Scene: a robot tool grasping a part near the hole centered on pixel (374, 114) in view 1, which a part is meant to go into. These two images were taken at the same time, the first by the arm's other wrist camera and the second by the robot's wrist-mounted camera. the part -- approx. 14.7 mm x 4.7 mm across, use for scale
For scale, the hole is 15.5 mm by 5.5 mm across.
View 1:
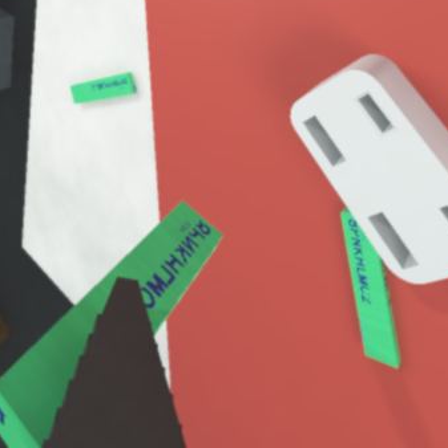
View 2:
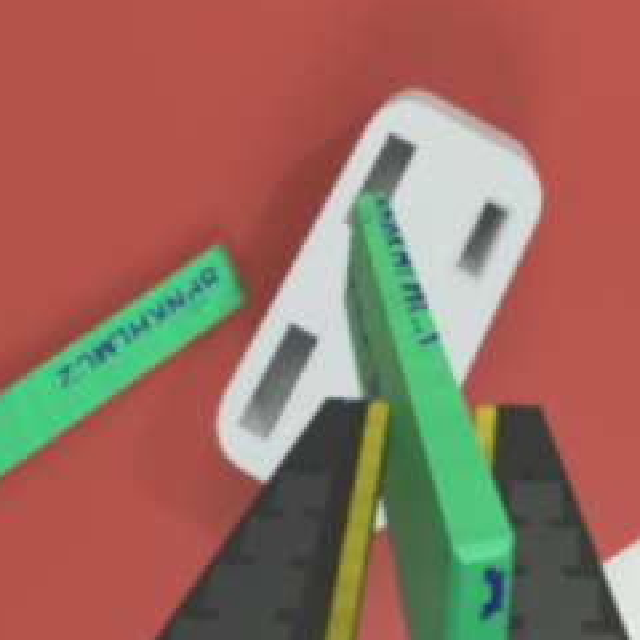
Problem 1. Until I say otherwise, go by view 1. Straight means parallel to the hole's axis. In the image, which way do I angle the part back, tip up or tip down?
Tip up
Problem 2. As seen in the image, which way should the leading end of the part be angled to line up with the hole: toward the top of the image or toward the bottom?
top
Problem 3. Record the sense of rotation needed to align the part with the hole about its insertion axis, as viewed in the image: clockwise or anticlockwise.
clockwise
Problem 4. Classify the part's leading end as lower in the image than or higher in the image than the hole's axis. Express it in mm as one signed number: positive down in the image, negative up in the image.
10.2
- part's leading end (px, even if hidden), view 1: (199, 222)
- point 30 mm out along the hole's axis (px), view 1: (350, 144)
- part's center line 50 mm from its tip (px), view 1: (98, 342)
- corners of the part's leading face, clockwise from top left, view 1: (184, 202), (221, 233), (215, 242), (179, 211)
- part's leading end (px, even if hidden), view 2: (364, 244)
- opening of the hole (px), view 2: (481, 239)
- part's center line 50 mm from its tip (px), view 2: (425, 470)
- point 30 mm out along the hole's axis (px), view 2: (483, 280)
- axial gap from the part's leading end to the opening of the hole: 84.1 mm
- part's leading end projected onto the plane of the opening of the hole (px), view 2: (406, 147)
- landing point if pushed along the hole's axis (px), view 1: (312, 120)
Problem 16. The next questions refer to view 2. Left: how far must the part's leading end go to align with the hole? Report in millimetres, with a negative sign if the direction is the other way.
-18.6
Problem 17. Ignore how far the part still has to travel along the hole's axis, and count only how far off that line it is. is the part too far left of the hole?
yes
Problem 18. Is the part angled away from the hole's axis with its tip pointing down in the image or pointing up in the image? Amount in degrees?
up, 9°
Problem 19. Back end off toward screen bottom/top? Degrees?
Toward screen bottom, 9°
